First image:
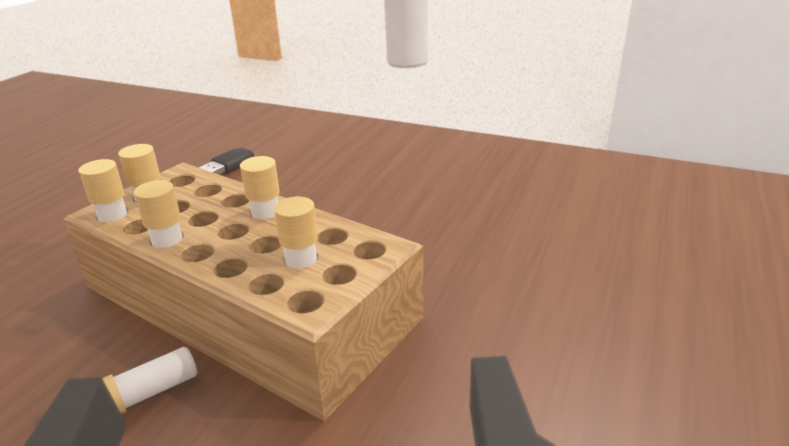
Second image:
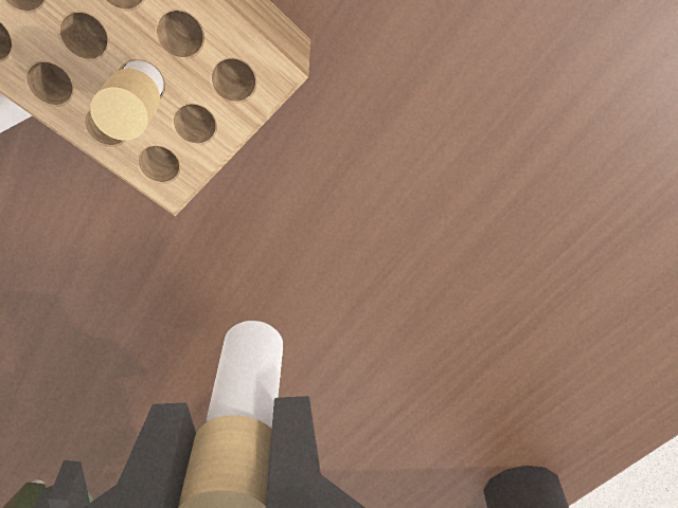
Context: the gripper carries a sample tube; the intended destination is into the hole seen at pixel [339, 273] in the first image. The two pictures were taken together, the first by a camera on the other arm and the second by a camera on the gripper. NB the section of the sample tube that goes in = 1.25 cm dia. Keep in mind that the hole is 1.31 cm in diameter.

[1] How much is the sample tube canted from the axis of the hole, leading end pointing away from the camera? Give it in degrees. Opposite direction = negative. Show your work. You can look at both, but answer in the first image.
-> If it were straight, the sample tube would be seen about 73° from end-on
It's seen about 77° from end-on
Its back end leans 77 - 73 = 4° away from the camera, so its leading end points toward the camera
Answer: -4

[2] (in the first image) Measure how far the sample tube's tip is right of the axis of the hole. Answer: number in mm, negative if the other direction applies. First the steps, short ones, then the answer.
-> Leading end at [408, 63], hole at [339, 273]
Gap along the axis ≈ 83.4 mm
Pushed straight in, it lands at [411, 285]
Its miss has a component of 71.5 px right
Scale that way ≈ 2.65 px/mm
Offset = 71.5 / 2.65 = 27.0 mm
Answer: 27.0

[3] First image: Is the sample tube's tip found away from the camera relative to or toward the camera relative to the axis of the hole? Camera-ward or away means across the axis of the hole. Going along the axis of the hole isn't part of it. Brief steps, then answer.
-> The first image: leading end at [408, 63], hole at [339, 273]
The second image: leading end at [254, 340], hole at [194, 124]
Let g be the gap along the axis, d the offset away from the first image's camera, and s the offset to the right in the first image
s ≈ 27.0 mm
In the first image it looks 60.4 mm out along the axis: 0.81 g + 0.58 d - 0.04 s = 60.4
In the second image it looks 36.8 mm out along the axis: 0.45 g - 0.83 d - 0.33 s = 36.8
Solving: g = 83.1 mm, d = -10.0 mm
Answer: Toward
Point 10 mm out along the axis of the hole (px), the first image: [337, 252]
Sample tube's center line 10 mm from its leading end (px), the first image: [406, 29]
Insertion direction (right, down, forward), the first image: [0.03, 0.85, 0.52]
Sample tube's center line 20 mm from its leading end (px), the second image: [242, 410]
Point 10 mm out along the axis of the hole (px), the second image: [188, 138]
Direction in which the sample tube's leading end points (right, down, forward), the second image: [-0.01, -0.54, 0.84]
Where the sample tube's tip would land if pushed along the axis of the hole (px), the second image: [278, 162]
